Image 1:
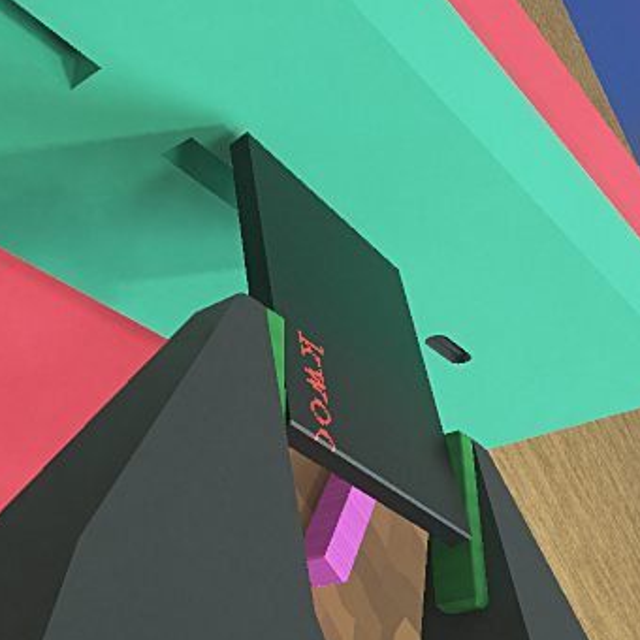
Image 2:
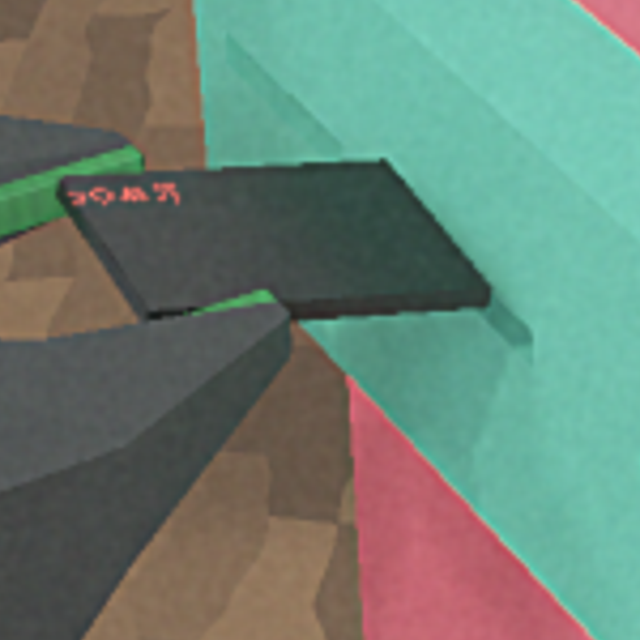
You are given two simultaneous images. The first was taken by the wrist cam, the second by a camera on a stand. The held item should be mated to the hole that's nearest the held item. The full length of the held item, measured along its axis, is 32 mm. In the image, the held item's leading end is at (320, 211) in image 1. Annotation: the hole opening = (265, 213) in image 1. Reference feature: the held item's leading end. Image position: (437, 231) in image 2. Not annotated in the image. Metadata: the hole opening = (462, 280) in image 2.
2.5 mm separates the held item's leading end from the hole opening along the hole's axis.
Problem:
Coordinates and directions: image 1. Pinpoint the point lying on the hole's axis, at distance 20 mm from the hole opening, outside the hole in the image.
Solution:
(264, 390)
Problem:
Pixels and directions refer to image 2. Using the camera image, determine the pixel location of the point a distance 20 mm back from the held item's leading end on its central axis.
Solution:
(229, 244)
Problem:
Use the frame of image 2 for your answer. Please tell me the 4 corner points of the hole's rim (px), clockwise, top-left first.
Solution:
(395, 197), (532, 331), (533, 367), (397, 232)
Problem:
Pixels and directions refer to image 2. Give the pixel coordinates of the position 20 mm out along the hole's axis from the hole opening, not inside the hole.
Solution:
(264, 345)
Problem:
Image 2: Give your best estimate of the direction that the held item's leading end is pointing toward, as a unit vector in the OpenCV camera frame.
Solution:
[0.91, -0.06, 0.41]
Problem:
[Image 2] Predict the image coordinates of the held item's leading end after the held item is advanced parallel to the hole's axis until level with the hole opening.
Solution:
(463, 223)
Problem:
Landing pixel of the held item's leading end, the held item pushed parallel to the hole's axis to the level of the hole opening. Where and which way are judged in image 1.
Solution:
(319, 189)
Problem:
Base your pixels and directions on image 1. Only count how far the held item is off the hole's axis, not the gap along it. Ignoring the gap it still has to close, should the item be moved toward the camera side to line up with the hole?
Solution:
No
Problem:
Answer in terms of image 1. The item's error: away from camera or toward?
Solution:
Toward the camera.
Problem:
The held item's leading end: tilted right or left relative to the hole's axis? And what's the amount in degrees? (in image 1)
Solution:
6° left
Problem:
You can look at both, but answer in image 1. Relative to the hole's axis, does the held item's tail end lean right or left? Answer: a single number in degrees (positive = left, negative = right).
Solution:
-6
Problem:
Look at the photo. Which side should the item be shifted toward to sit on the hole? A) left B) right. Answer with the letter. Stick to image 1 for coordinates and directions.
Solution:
A
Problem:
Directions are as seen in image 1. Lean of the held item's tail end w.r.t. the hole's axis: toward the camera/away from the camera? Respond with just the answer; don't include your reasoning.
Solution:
toward
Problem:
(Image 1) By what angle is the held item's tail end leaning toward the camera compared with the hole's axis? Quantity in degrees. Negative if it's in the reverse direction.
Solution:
12
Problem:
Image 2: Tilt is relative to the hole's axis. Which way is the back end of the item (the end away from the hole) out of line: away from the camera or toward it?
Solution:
Toward it
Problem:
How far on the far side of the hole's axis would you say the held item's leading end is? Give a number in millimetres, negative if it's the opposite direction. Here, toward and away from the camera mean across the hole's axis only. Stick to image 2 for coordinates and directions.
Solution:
-4
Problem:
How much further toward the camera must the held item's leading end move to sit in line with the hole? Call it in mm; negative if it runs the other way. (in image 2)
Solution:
-4
